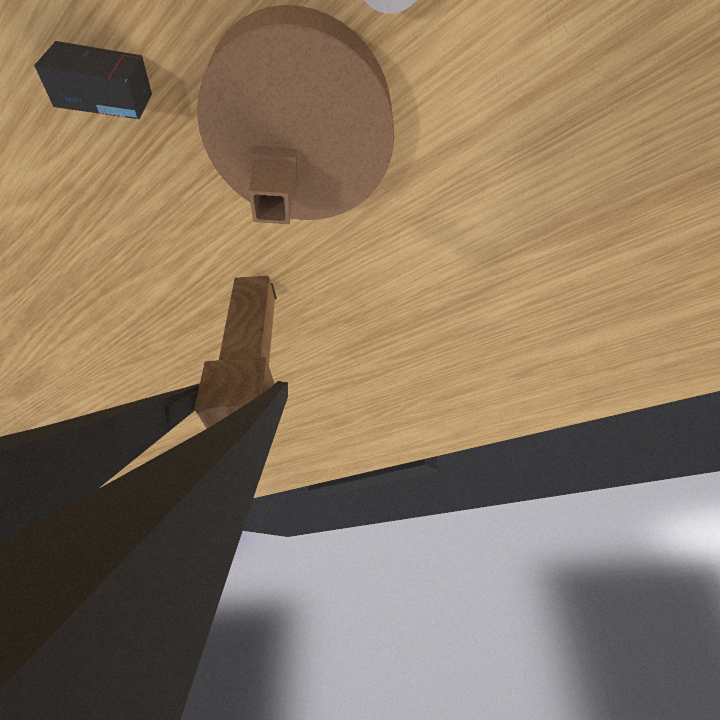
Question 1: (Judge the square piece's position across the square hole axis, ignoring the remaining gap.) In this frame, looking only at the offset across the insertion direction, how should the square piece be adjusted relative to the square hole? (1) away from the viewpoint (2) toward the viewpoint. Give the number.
1

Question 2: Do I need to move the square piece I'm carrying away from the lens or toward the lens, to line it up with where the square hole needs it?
I need to move it away from the lens.

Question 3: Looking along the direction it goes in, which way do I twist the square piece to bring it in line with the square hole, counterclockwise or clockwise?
Twist it 6° clockwise.

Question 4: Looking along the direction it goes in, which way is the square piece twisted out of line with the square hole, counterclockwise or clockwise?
It's twisted 6° counterclockwise out of line.

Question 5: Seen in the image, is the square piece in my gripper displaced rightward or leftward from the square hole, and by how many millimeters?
Leftward, 1.1 mm

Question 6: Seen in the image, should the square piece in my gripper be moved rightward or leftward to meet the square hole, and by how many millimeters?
Rightward, 1.1 mm

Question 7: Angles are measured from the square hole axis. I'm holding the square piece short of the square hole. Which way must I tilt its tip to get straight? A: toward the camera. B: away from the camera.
A

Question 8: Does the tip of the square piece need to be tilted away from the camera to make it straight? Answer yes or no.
no
